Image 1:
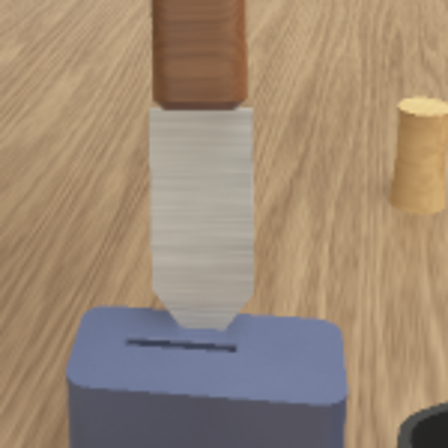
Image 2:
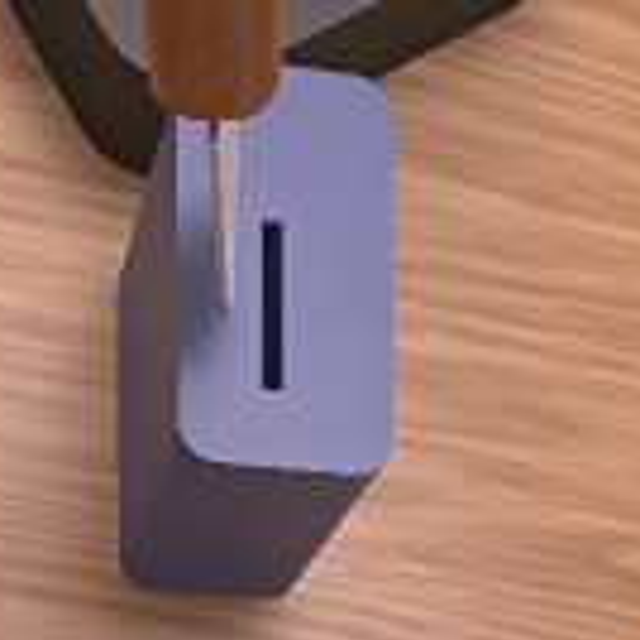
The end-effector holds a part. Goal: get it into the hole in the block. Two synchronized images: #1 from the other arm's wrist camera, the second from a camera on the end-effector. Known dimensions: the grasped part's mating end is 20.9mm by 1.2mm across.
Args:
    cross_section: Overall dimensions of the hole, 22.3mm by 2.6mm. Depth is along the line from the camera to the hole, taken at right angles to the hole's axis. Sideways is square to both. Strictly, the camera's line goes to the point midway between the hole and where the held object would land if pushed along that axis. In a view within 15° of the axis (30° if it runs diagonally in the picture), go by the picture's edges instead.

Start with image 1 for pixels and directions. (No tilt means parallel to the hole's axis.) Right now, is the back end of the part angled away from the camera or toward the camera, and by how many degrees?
Away from the camera, 15 degrees
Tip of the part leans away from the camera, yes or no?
No
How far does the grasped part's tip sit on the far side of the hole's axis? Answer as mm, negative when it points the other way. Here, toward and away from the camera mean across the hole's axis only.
+5.5
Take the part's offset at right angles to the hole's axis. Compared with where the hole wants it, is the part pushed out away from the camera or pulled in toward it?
Pushed out
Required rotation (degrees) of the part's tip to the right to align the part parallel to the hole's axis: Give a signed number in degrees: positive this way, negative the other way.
-1
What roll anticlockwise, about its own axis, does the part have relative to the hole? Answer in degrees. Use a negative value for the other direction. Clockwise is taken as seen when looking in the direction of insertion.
-3
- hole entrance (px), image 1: (180, 343)
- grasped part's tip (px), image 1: (203, 328)
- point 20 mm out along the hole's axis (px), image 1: (180, 257)
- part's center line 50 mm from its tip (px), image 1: (200, 88)
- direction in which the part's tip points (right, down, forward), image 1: [0.03, 0.99, 0.10]
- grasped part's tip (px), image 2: (231, 267)
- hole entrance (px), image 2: (272, 304)
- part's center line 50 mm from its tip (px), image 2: (216, 15)
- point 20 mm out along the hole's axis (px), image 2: (314, 219)
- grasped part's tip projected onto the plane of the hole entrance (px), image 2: (230, 268)
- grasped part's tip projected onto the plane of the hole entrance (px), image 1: (203, 329)
